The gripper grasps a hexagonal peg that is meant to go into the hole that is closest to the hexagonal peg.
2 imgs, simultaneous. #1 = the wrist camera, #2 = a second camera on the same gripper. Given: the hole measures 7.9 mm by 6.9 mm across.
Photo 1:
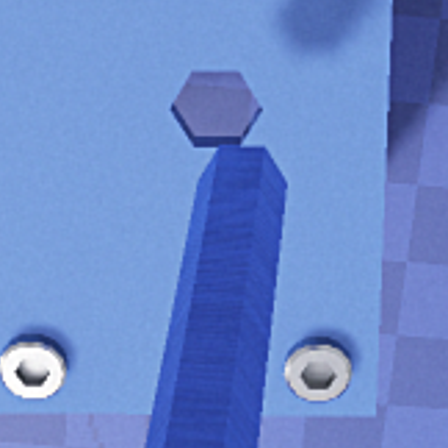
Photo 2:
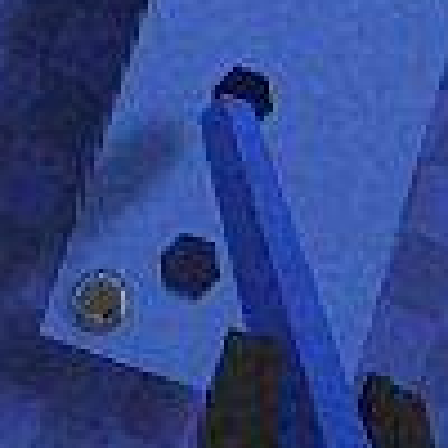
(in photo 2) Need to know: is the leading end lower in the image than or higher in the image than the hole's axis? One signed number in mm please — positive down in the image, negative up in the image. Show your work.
Leading end at (228, 126), hole at (242, 99)
Gap along the axis ≈ 13.7 mm
Pushed straight in, it lands at (222, 92)
Its miss has a component of 8.0 px up in the image
Scale that way ≈ 8.99 px/mm
Offset = 8.0 / 8.99 = 0.9 mm
=> -0.9
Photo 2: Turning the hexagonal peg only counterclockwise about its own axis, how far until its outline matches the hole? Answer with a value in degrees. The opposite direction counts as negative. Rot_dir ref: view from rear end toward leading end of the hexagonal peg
0
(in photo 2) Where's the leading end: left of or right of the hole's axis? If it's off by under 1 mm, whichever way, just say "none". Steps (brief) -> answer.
Leading end at (228, 126), hole at (242, 99)
Gap along the axis ≈ 13.7 mm
Pushed straight in, it lands at (222, 92)
Its miss has a component of 20.4 px left
Scale that way ≈ 8.18 px/mm
Offset = 20.4 / 8.18 = 2.5 mm
=> left
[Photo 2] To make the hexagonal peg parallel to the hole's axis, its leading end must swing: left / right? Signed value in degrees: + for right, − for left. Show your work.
Leading end at (228, 126)
50 mm back along its center line: (281, 312)
If it were straight, that would be at (260, 303)
The difference has a component of 21.5 px right
At about 11.82 px/mm, that's 21.5 / 11.82 = 1.8 mm
Its rear end leans asin(1.8 / 50) = 2° that way, so its leading end points left
=> 2
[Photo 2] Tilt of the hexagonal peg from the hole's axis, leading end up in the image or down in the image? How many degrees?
1° up
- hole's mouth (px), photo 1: (216, 109)
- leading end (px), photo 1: (242, 181)
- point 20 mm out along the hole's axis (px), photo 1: (205, 217)
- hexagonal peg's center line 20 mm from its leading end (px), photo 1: (223, 306)
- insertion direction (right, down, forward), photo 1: [0.02, -0.57, 0.82]
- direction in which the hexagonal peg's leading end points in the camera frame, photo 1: [0.06, -0.57, 0.82]
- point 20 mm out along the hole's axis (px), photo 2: (253, 151)
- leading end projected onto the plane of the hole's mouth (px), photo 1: (247, 110)
